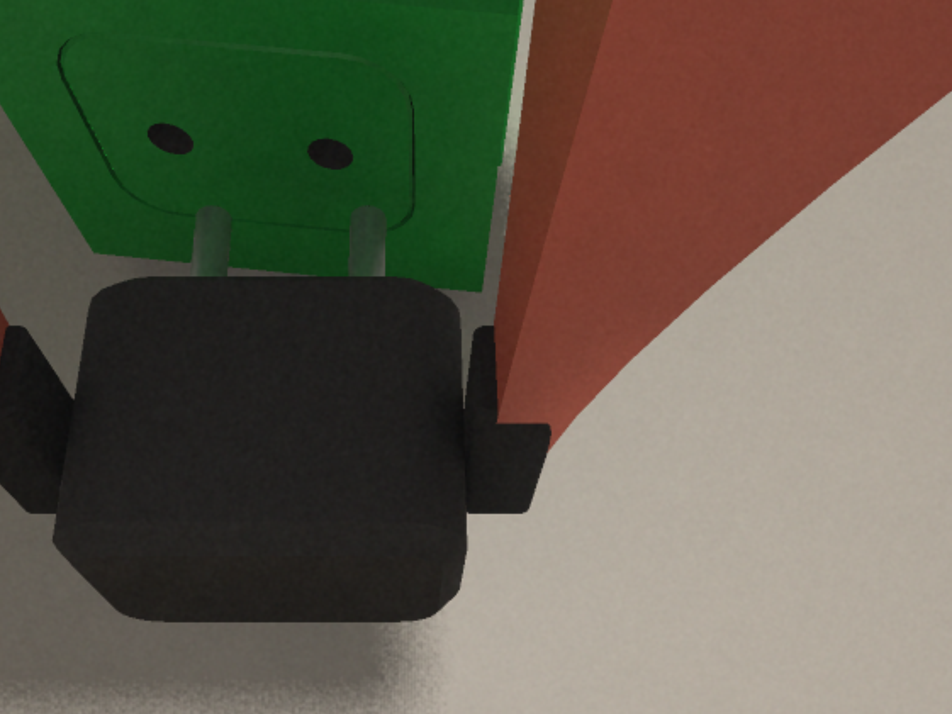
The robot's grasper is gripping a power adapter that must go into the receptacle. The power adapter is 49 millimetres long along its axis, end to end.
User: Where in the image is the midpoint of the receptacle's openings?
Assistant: (250, 146)

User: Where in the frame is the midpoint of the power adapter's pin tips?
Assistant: (291, 215)

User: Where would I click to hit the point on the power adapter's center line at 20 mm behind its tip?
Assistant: (283, 352)

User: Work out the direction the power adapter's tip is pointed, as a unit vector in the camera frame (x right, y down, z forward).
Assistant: [0.00, -0.93, 0.37]

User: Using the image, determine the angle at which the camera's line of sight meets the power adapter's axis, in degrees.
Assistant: 49

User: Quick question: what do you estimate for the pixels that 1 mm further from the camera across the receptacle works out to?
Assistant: 5.4

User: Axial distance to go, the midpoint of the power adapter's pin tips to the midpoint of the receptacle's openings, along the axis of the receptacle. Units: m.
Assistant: 0.004 m

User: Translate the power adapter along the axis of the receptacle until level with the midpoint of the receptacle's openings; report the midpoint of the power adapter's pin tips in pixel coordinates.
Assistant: (295, 190)

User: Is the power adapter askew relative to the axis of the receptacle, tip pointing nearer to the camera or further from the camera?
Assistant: Further

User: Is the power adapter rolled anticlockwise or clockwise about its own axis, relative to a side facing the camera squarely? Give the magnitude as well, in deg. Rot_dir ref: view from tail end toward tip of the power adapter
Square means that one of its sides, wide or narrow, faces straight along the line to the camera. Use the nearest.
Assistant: 9° anticlockwise

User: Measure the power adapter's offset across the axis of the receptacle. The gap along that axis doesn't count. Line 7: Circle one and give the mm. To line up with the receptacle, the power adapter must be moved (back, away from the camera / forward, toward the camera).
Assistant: Forward, toward the camera, 6 mm

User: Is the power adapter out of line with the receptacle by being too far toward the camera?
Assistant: No

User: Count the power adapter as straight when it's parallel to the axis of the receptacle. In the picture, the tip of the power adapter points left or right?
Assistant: left

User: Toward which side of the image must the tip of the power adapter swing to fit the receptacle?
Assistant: Right
